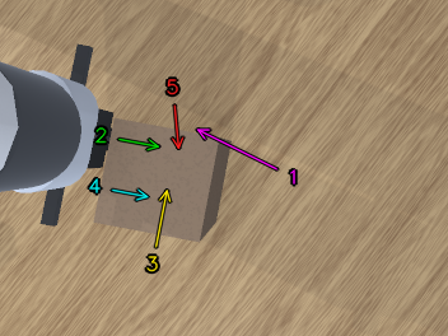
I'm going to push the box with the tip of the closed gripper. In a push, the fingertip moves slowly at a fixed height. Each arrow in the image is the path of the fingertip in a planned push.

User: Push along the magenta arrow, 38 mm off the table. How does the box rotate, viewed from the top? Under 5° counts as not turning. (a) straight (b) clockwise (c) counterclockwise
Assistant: c
